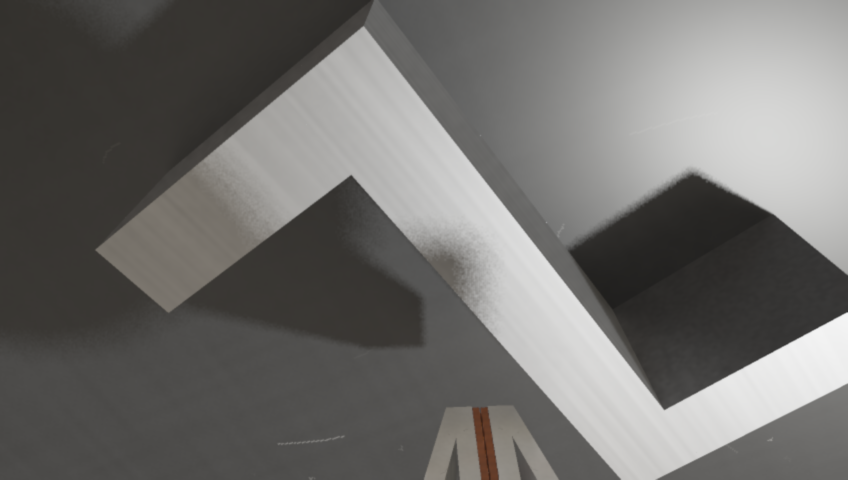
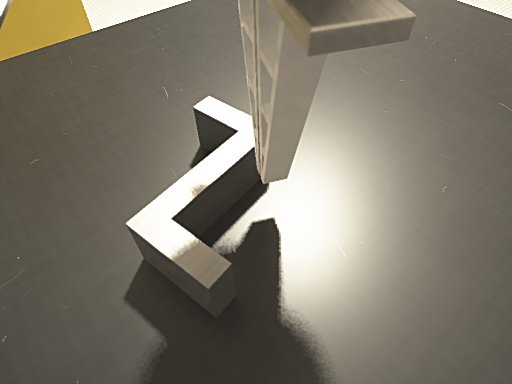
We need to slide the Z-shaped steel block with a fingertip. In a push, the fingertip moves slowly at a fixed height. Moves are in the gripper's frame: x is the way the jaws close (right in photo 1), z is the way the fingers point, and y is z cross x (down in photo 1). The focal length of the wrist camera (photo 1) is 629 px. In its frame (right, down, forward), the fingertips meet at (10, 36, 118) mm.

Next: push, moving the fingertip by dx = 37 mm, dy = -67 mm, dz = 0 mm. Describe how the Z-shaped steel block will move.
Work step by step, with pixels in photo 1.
The push goes from (479, 433) to (749, 62).
In photo 1, it goes mostly up.
The center of mass is at (510, 256). Projected to the push's height, it's at (518, 285).
The push's line passes right of the center of mass.
Pushing up, right of the center of mass, turns it counterclockwise.
Answer: It slides, and turns counterclockwise by about 55° (seen from above).
